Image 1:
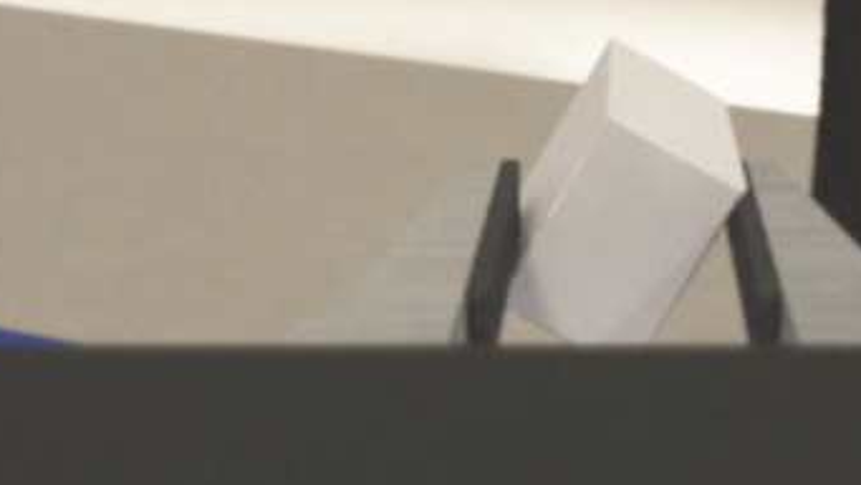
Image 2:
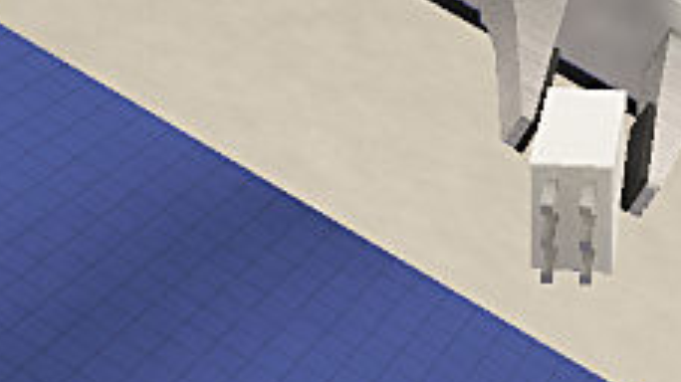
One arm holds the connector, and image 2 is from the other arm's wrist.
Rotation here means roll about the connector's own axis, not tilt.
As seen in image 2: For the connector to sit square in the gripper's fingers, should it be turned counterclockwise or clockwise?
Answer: Clockwise
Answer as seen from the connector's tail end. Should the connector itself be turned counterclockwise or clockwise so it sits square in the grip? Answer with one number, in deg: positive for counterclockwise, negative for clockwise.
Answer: +30
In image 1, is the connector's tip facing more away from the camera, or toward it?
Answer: Away
